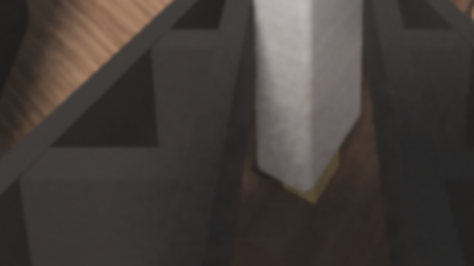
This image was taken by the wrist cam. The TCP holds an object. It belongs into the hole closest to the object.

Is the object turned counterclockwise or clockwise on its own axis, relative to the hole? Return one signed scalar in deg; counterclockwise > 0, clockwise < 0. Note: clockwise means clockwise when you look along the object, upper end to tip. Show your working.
Across its tip, its midline runs from (296, 169) to (327, 185)
Matched to the hole, that would run from (296, 169) to (327, 186)
So it's rolled about 0°
Answer: 0

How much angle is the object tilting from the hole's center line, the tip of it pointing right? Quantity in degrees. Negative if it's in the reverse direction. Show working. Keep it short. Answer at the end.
Tip at (311, 177)
20 mm back along its center line: (311, 44)
If it were straight, that would be at (312, 59)
The difference has a component of 0.8 px left
At about 8.39 px/mm, that's 0.8 / 8.39 = 0.1 mm
Its upper end leans asin(0.1 / 20) = 0° that way
Answer: 0

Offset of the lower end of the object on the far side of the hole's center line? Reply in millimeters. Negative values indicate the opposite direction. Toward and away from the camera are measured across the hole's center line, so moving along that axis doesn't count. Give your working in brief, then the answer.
Tip at (311, 177), hole at (279, 158)
Gap along the axis ≈ 0.6 mm
Pushed straight in, it lands at (311, 180)
Its miss has a component of 22.5 px closer to the camera
Scale that way ≈ 7.33 px/mm
Offset = 22.5 / 7.33 = 3.1 mm
Answer: -3.1

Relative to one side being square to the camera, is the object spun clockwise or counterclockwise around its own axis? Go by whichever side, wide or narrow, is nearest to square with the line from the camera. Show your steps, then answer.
Across its tip, its midline runs from (296, 169) to (327, 185)
Square to the camera, that would run from (293, 177) to (329, 177)
So it's rolled about 30° clockwise
Answer: clockwise

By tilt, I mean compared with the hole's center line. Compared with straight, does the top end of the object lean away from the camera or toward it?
away
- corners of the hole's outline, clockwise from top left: (277, 130), (309, 147), (282, 190), (249, 170)
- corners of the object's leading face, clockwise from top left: (308, 152), (338, 167), (314, 205), (283, 188)
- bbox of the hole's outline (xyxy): [249, 130, 309, 190]
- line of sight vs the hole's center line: 37°
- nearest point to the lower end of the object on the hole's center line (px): (279, 155)
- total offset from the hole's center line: 5.2 mm
